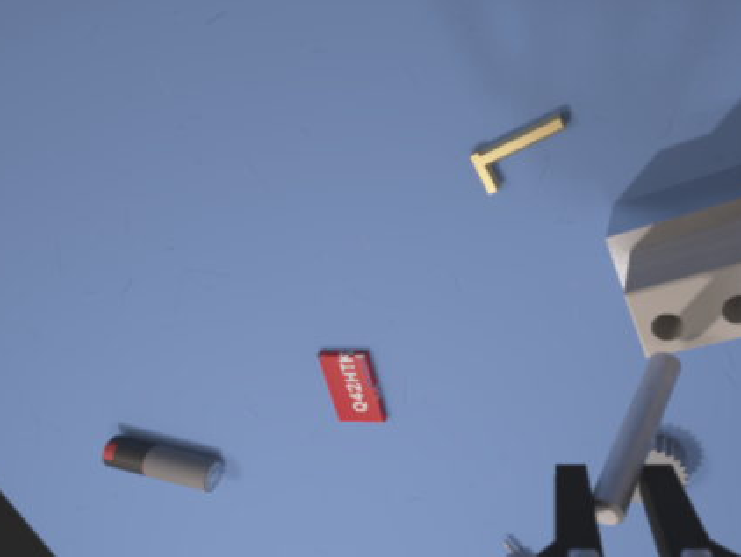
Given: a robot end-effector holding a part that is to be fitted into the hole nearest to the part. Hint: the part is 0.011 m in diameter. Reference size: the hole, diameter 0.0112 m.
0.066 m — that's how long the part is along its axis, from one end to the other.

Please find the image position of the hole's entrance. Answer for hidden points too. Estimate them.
(667, 327)

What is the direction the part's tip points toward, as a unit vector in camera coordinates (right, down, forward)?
[0.41, -0.66, 0.63]

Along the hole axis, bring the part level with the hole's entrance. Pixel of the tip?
(666, 344)

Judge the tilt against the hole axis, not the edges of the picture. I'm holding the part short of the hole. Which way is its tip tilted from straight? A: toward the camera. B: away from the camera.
A

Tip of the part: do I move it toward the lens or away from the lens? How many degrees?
Away from the lens, 10°

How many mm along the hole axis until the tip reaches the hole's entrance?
10.9 mm

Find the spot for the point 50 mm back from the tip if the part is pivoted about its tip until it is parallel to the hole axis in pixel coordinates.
(663, 458)

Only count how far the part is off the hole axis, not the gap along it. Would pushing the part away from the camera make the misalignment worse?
Yes

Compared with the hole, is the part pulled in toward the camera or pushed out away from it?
Pushed out

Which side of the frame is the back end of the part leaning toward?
Left

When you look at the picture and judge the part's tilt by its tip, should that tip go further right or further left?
The tip should go further left.

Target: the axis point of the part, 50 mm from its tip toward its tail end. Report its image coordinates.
(621, 472)

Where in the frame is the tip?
(666, 361)

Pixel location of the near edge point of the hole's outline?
(667, 313)

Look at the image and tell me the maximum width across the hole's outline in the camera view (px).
33 px

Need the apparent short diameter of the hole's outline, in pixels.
28 px

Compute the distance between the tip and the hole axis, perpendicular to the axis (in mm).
7.0 mm
